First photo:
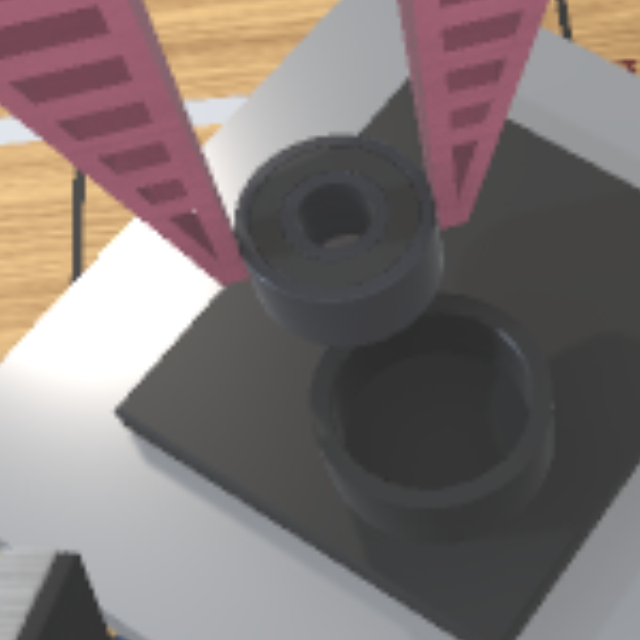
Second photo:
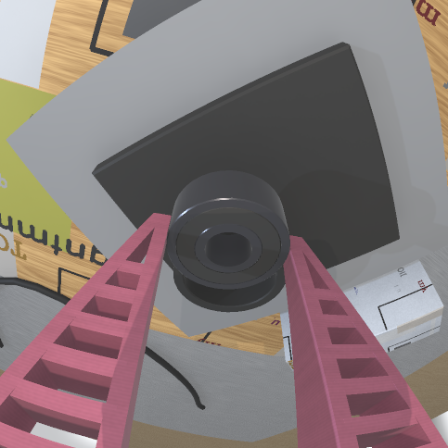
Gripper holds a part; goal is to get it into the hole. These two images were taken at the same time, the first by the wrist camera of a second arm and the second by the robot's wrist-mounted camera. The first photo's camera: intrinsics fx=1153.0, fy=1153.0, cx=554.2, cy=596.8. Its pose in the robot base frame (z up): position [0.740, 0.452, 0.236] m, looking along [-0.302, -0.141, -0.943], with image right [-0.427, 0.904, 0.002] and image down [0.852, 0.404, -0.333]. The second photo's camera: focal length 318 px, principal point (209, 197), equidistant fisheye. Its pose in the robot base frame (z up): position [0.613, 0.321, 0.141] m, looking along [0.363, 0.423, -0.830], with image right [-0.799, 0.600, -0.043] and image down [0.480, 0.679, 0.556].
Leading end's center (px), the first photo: (348, 264)
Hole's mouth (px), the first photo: (431, 396)
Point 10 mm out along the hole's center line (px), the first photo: (425, 365)
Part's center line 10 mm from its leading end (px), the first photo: (338, 228)
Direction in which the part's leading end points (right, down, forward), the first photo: [0.00, 0.33, 0.94]
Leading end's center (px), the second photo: (228, 219)
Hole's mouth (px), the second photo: (230, 279)
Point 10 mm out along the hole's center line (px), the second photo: (230, 301)
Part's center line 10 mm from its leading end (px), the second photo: (228, 241)
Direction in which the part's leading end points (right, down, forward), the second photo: [0.04, -0.56, 0.83]
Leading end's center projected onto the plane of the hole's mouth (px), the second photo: (228, 215)
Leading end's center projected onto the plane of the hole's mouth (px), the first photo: (350, 271)
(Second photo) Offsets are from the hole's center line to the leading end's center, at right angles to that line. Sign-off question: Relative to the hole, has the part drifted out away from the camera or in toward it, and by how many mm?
In toward the camera, 29.0 mm
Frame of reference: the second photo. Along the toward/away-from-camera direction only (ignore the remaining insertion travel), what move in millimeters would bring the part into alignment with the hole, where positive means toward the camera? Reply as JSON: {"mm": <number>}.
{"mm": -29.0}
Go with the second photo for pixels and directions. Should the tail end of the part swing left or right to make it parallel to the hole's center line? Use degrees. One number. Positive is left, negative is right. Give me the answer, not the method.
0
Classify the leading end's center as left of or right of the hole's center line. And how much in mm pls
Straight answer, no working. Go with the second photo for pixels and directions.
Left, 0.5 mm
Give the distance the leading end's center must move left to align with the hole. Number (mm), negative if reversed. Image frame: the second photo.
-0.5
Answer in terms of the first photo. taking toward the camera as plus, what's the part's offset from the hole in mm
-27.7 mm
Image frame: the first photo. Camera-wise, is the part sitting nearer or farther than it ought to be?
farther
